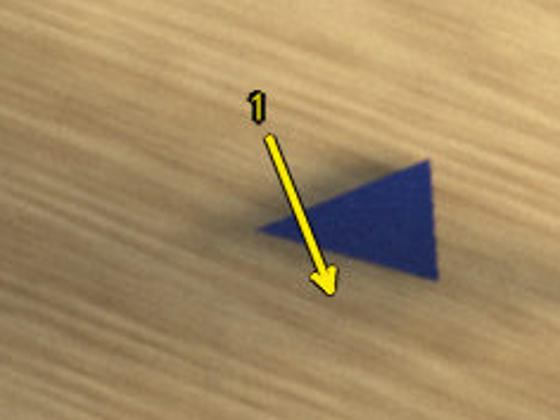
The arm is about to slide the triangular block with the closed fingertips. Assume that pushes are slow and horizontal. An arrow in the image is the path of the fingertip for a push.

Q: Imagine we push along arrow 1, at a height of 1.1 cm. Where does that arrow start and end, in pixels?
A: From [269, 138] to [330, 290]

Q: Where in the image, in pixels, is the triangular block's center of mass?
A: [374, 224]

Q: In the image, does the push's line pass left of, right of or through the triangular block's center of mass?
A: Left of it

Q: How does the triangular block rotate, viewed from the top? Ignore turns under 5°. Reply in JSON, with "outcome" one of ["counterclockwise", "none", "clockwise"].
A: {"outcome": "counterclockwise"}
